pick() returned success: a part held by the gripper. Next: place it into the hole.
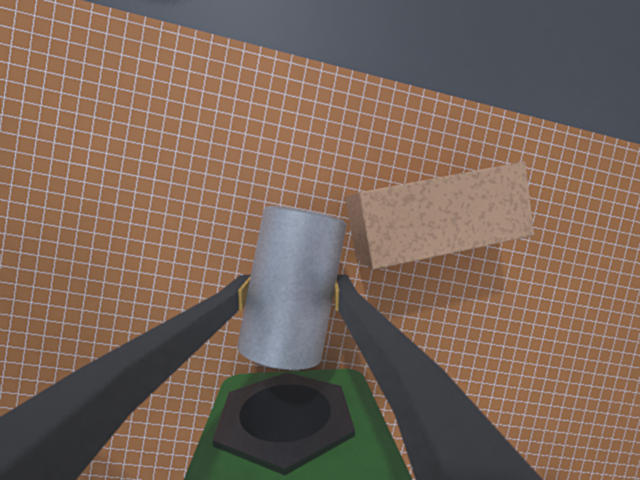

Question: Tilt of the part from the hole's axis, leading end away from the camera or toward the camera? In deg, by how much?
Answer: 4° toward

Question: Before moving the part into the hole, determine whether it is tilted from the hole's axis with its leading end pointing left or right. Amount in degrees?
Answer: 11° left

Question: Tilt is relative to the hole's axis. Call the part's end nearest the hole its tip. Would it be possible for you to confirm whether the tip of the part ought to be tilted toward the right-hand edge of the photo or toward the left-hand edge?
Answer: It ought to be tilted toward the right-hand edge.

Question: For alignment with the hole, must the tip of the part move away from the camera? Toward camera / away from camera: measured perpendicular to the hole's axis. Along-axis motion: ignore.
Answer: No
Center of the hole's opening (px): (285, 409)
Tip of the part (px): (280, 350)
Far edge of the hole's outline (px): (285, 384)
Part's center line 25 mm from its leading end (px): (290, 297)
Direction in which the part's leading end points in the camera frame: [-0.19, 0.98, -0.02]
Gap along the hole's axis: 26 mm
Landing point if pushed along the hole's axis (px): (280, 402)
